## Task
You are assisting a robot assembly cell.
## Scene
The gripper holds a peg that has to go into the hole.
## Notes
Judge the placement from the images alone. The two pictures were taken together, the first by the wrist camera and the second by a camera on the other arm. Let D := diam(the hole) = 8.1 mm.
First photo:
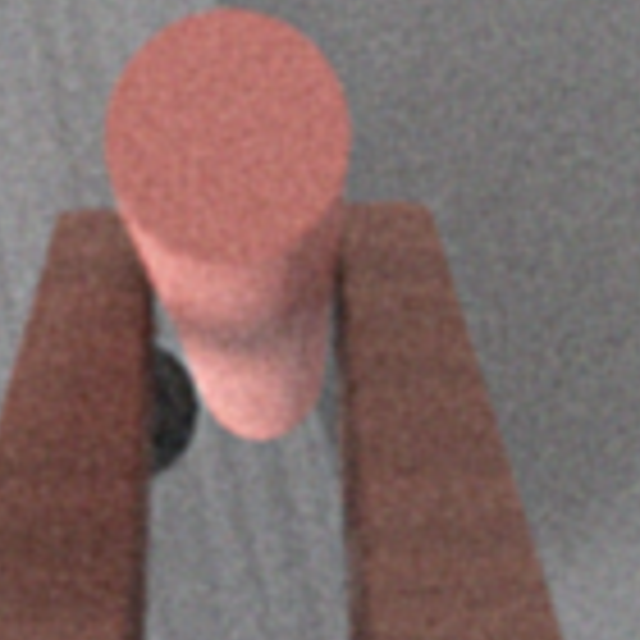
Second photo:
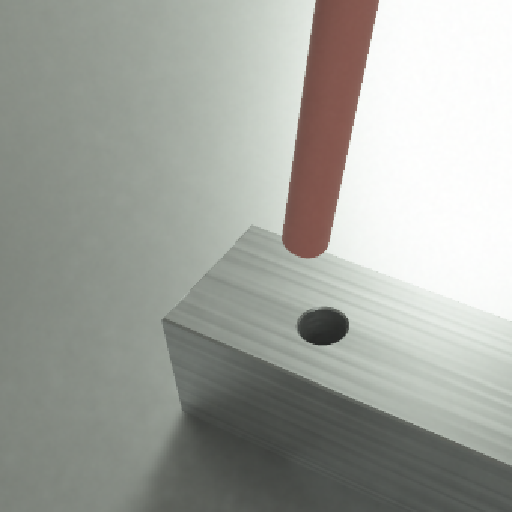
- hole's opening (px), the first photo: (136,410)
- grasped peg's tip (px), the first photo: (262,370)
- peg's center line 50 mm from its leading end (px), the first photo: (241,231)
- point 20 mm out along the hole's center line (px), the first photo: (119,464)
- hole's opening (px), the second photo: (322,325)
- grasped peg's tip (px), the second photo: (305,239)
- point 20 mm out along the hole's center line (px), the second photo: (319,231)
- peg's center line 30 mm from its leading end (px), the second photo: (338,53)
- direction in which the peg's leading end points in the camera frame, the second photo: [-0.17, 0.58, 0.80]
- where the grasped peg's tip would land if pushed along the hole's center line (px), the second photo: (312,369)
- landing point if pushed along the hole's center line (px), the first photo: (258,317)
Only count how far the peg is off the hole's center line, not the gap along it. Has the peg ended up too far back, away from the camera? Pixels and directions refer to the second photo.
No
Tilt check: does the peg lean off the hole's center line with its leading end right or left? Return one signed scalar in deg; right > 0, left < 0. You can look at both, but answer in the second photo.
-9
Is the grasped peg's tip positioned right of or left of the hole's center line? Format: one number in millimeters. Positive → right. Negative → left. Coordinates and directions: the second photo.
-2
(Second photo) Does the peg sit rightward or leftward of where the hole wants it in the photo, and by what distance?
Leftward, 2 mm
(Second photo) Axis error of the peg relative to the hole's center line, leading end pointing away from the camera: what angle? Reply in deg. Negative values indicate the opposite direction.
8
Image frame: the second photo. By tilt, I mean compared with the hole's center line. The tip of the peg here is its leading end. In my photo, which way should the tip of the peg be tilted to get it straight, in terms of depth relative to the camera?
Toward the camera
